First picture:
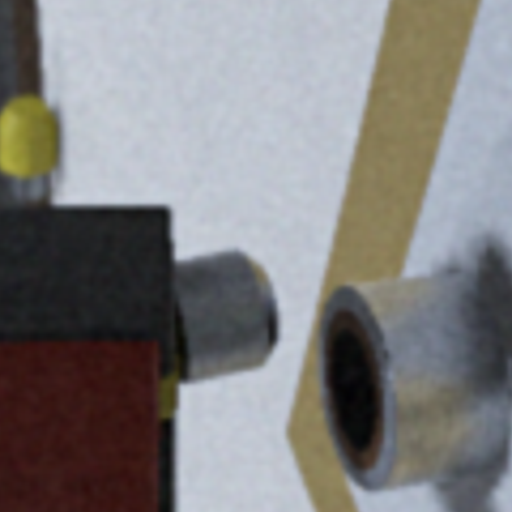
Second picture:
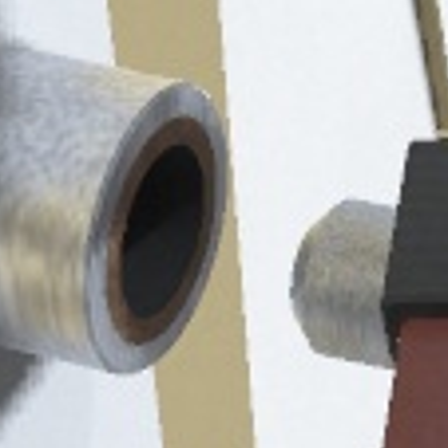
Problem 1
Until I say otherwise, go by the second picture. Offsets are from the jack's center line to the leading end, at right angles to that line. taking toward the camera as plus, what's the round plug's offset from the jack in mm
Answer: -11.7 mm

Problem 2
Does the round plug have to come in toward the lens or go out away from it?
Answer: in

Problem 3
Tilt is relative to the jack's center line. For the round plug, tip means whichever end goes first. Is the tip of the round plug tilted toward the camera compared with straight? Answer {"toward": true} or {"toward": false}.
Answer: {"toward": false}
